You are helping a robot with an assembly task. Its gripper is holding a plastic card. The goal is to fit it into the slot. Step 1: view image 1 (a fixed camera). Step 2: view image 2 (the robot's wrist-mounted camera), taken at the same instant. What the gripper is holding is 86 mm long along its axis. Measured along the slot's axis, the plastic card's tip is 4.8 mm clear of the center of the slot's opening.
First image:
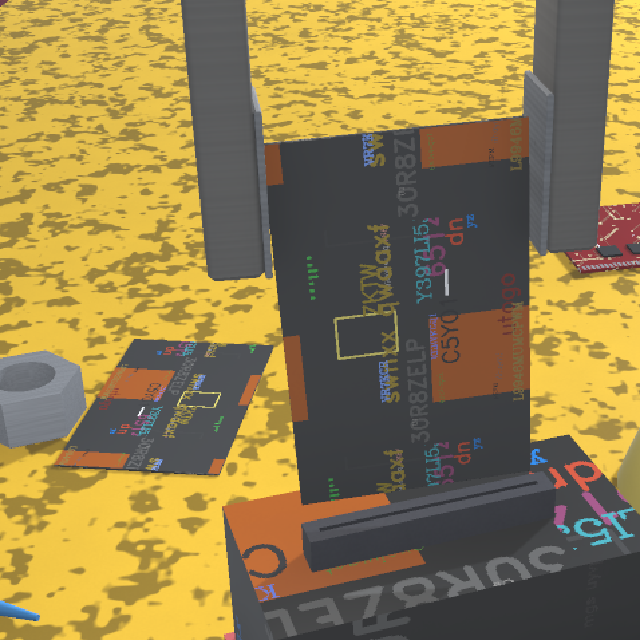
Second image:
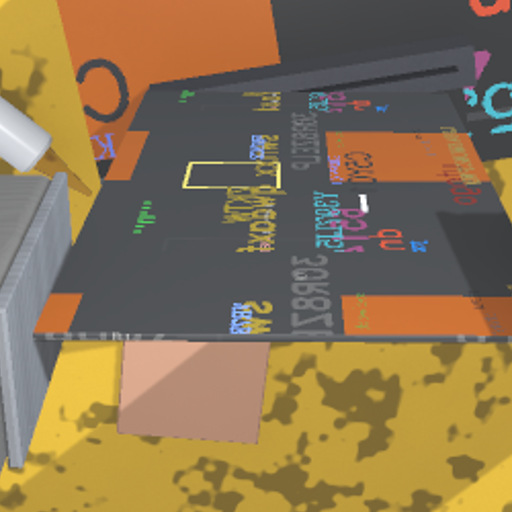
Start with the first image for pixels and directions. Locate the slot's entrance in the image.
[431, 505]
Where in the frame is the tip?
[417, 487]
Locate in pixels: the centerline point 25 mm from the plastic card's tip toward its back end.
[412, 394]
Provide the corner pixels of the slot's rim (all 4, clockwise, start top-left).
[322, 527], [532, 481], [534, 484], [324, 530]
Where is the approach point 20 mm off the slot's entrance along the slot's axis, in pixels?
[431, 433]
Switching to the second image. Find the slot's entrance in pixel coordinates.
[312, 91]
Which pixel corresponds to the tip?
[296, 94]
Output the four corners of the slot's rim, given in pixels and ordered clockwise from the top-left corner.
[171, 110], [452, 65], [453, 72], [173, 117]
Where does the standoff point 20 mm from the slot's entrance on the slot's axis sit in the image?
[319, 127]
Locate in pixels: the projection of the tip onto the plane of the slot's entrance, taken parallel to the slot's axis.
[295, 86]
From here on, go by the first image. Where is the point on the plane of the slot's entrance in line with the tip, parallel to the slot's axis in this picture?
[417, 504]
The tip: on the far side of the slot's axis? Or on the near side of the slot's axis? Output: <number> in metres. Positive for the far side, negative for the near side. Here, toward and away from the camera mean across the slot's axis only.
0.0005
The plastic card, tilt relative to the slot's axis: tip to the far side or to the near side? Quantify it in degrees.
0°
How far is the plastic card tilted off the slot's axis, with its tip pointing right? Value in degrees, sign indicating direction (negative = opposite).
3
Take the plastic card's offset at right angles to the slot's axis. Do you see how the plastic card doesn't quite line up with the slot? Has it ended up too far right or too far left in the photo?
It's ended up too far left.
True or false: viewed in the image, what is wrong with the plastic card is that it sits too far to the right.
False
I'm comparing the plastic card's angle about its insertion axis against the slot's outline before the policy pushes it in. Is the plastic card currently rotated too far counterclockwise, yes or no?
No.
